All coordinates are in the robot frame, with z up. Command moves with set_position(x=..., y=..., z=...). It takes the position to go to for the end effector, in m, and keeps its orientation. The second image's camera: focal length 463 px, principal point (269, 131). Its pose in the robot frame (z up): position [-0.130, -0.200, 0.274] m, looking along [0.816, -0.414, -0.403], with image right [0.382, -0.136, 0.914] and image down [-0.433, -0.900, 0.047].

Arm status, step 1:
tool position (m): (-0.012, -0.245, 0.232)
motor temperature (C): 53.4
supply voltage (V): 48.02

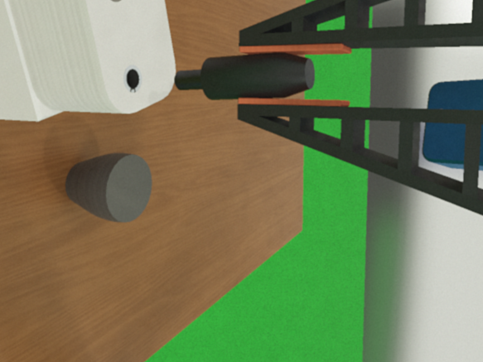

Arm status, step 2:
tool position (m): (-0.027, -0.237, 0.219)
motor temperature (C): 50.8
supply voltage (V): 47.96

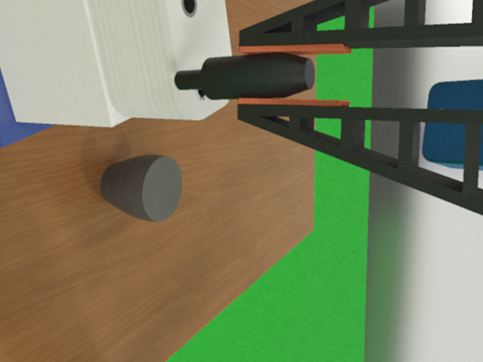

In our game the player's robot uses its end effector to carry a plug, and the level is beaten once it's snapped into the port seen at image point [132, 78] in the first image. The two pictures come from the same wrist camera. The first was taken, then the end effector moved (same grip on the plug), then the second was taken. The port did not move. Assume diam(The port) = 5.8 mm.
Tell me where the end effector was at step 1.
(-0.012, -0.245, 0.232)

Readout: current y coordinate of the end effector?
-0.237 m
